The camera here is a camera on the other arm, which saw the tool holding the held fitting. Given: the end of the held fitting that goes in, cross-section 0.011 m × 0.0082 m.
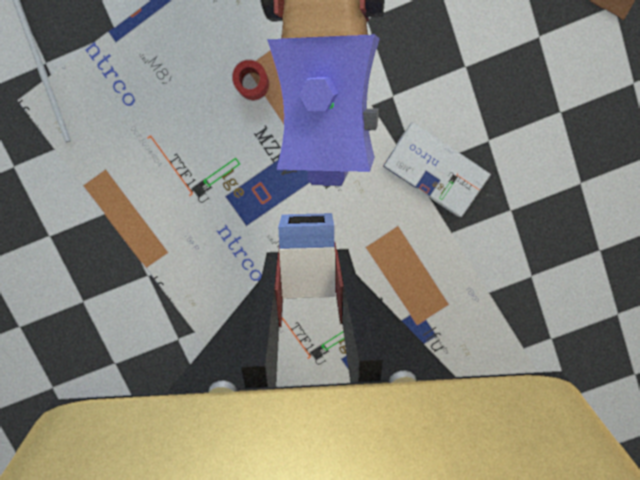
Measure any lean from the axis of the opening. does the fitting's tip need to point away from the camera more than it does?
no
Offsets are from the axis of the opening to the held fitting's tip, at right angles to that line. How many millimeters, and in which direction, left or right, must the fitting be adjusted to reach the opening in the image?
7.1 mm, left
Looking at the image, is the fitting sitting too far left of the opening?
No
